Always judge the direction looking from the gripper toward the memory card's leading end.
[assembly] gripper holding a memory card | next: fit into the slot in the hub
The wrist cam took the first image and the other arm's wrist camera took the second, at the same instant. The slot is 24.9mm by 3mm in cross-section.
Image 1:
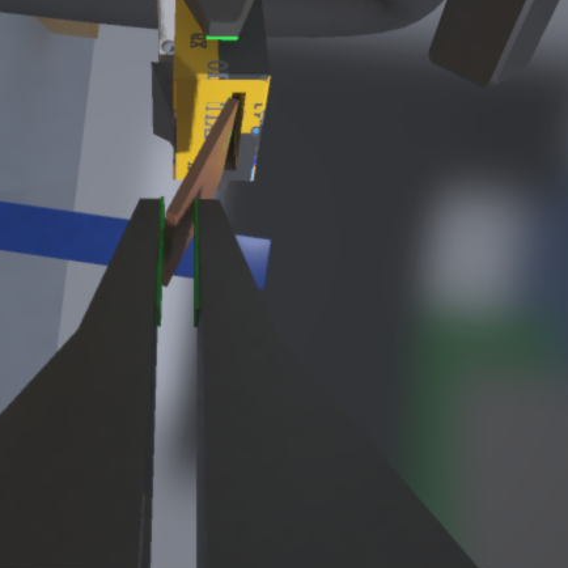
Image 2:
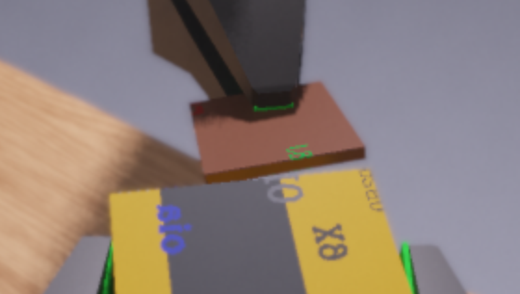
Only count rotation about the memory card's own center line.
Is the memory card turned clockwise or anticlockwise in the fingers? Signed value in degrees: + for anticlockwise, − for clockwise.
-5
